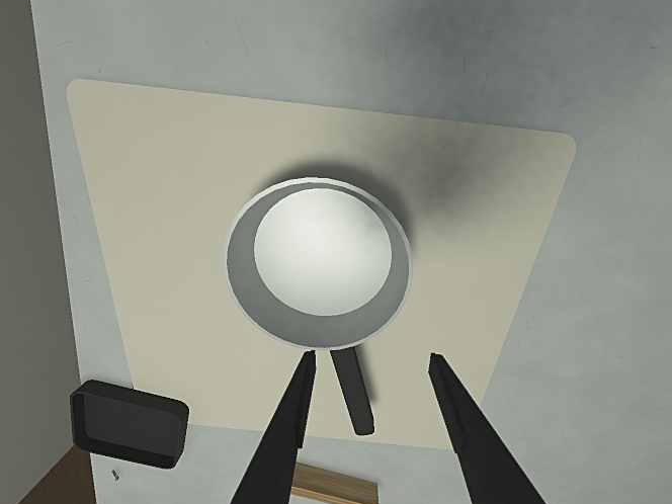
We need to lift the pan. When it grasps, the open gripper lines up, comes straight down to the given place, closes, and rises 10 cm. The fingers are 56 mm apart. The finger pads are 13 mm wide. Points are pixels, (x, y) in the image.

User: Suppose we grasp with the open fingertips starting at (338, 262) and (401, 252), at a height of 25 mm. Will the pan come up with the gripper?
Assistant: No
